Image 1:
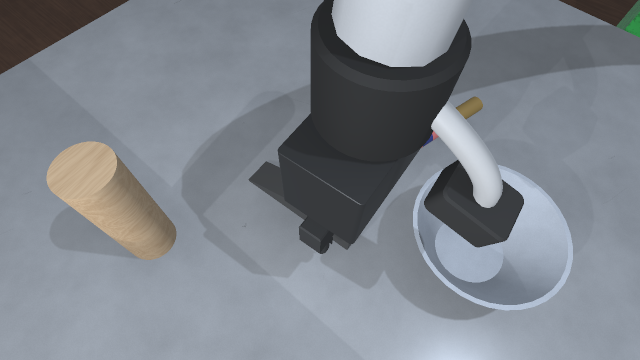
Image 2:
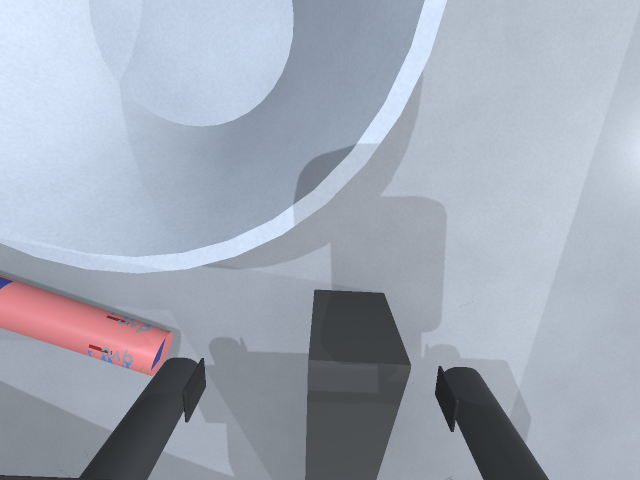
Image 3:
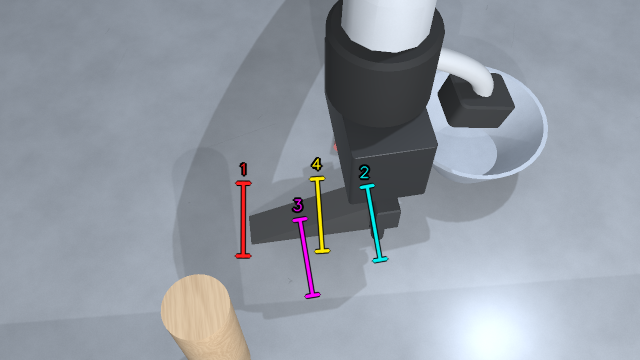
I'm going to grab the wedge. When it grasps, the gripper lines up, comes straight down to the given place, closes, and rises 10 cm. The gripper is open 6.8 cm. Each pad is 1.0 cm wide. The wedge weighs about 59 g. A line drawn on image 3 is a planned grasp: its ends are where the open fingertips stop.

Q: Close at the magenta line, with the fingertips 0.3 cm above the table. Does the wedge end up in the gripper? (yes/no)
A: no
